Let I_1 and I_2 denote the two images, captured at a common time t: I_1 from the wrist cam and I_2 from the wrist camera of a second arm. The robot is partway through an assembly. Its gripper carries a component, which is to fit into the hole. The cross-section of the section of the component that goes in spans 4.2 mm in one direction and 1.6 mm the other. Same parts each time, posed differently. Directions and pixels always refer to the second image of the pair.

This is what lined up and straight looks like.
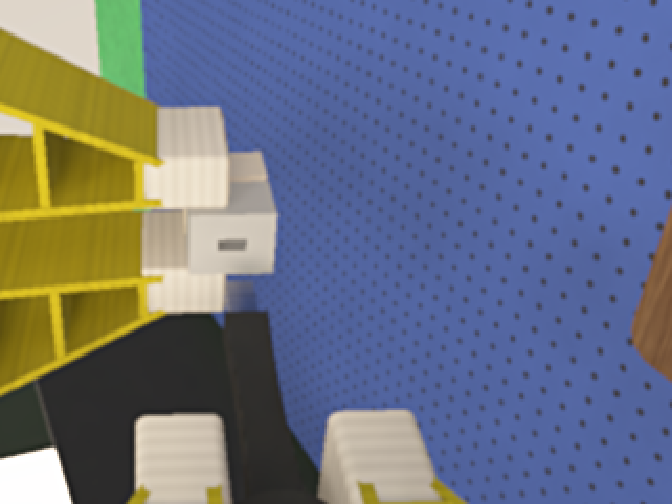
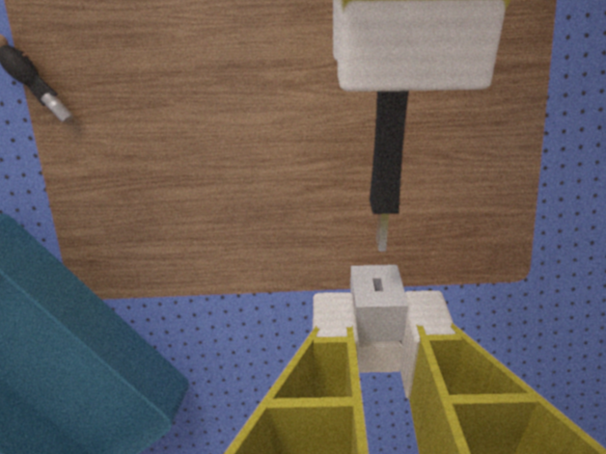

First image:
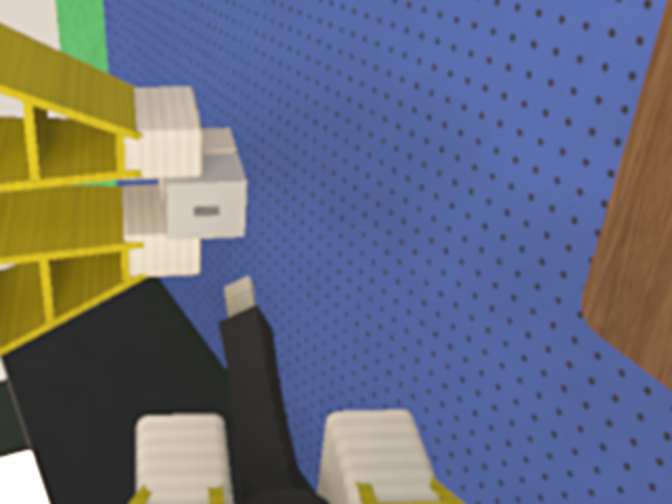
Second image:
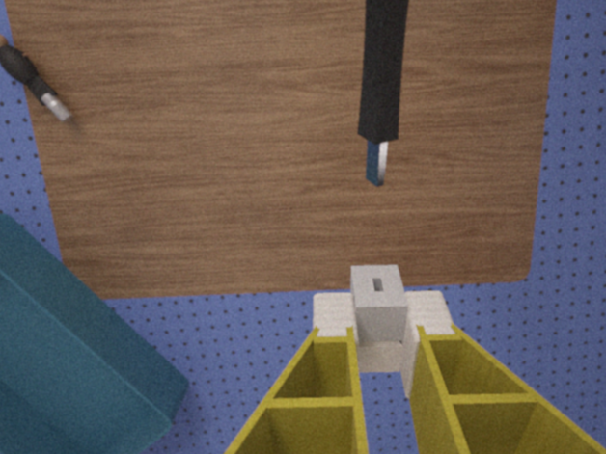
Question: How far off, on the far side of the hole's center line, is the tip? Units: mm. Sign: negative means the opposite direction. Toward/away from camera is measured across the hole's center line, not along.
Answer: 1.7
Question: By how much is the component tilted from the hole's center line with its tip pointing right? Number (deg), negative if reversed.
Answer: -0.5
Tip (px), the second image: (374, 182)
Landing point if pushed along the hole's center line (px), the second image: (368, 279)

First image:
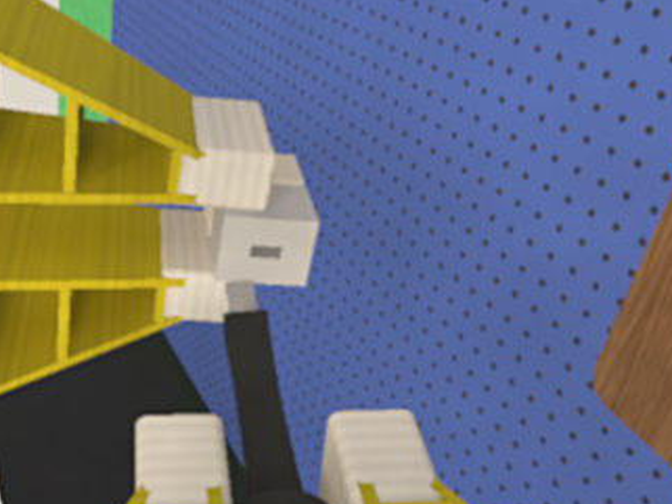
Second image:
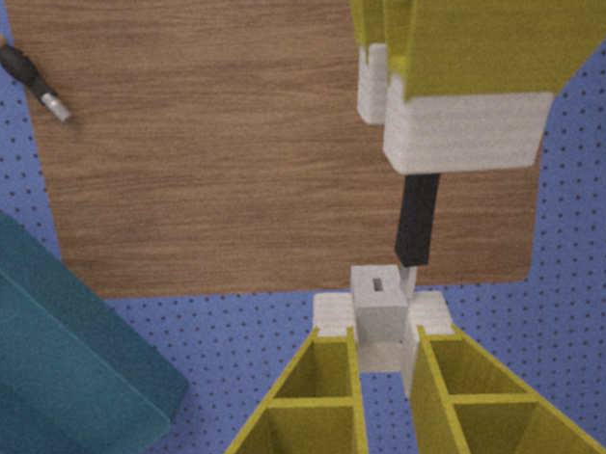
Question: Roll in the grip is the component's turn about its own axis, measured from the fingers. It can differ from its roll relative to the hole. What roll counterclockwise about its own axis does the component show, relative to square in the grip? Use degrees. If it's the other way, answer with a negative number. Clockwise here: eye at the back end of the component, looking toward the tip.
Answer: 4.3
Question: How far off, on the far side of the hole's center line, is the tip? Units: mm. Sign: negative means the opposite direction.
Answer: -1.9
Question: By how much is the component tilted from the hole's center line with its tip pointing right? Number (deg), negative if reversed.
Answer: -0.7
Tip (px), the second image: (405, 292)
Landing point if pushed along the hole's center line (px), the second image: (405, 294)

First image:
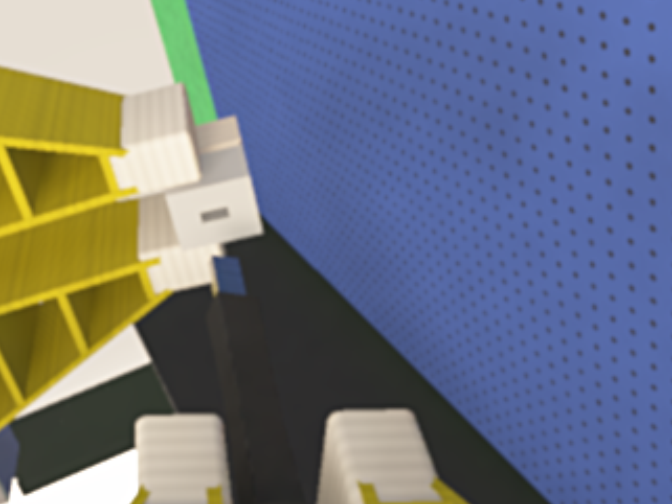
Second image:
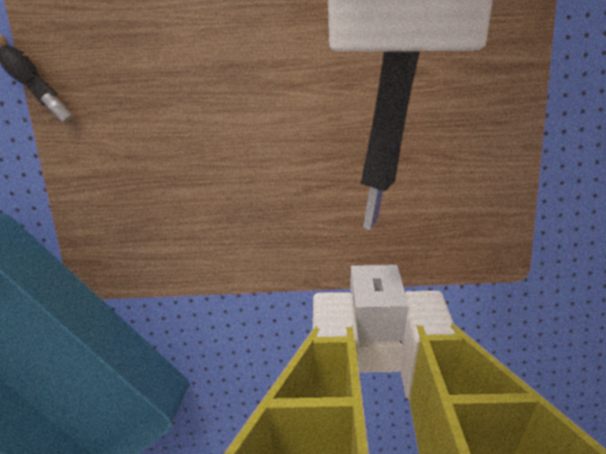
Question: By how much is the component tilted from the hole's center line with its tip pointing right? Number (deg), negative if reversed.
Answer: -6.0
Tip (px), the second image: (370, 224)
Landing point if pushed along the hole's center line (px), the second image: (367, 283)
